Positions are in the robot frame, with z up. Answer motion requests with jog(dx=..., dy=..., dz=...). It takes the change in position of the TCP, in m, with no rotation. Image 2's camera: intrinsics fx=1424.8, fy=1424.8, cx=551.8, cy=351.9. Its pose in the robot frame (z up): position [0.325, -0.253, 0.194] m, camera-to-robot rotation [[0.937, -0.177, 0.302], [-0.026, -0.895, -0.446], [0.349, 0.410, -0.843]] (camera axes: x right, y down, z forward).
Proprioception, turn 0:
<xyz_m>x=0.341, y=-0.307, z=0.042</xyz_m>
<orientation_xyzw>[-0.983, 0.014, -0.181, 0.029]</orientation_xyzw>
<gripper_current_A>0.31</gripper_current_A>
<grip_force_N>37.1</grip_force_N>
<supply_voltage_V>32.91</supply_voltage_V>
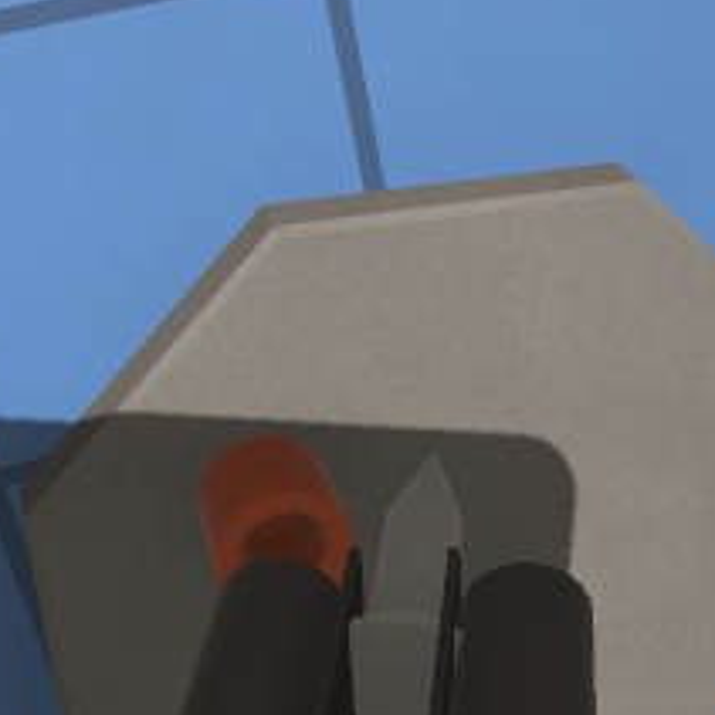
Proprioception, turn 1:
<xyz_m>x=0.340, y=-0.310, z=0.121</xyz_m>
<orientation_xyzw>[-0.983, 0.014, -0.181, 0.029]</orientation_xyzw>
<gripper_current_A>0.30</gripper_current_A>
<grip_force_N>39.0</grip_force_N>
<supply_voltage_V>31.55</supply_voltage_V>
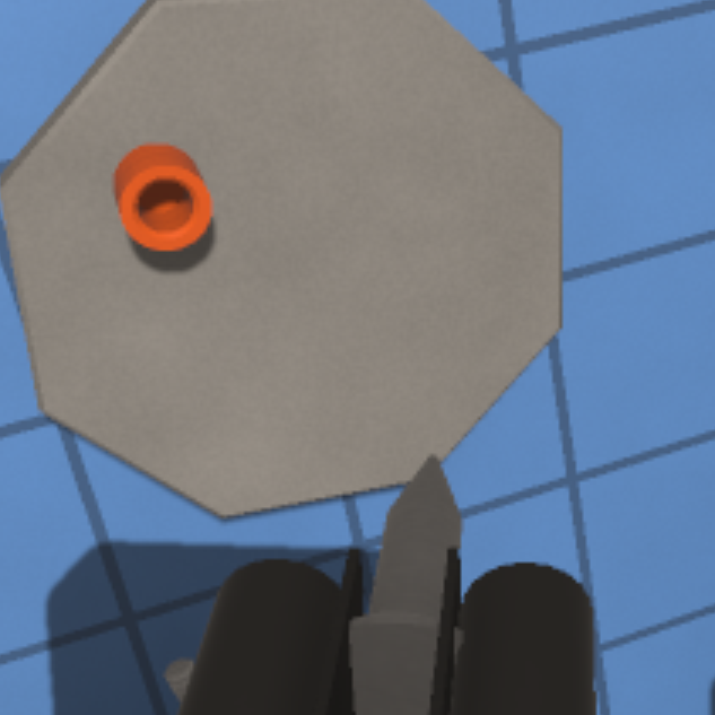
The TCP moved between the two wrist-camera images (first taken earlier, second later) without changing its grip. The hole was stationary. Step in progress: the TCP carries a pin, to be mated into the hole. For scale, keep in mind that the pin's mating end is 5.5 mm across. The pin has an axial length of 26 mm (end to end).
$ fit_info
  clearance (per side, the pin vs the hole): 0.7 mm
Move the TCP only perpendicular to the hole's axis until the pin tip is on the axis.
jog(dx=-0.011, dy=-0.007, dz=0.000)

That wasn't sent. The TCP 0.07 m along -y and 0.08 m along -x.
jog(dx=-0.080, dy=-0.070, dz=0.000)
